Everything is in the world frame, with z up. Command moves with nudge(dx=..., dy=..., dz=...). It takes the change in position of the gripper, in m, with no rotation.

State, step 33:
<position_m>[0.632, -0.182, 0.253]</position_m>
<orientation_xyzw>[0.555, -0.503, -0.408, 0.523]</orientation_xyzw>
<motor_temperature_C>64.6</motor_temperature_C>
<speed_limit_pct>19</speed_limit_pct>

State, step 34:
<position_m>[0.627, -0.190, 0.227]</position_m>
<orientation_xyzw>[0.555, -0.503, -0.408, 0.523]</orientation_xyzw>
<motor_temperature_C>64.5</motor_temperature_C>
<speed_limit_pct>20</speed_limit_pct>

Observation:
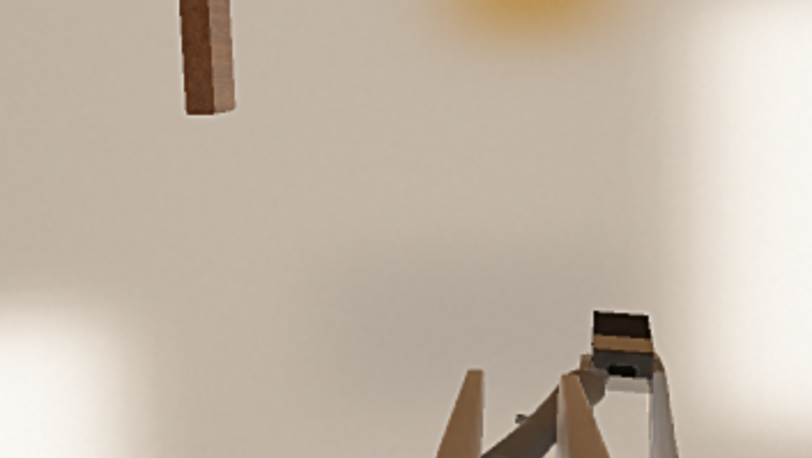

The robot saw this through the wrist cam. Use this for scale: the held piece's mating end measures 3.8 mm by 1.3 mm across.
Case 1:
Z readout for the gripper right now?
0.227 m
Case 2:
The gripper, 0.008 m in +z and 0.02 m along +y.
nudge(dx=0.000, dy=0.020, dz=0.008)
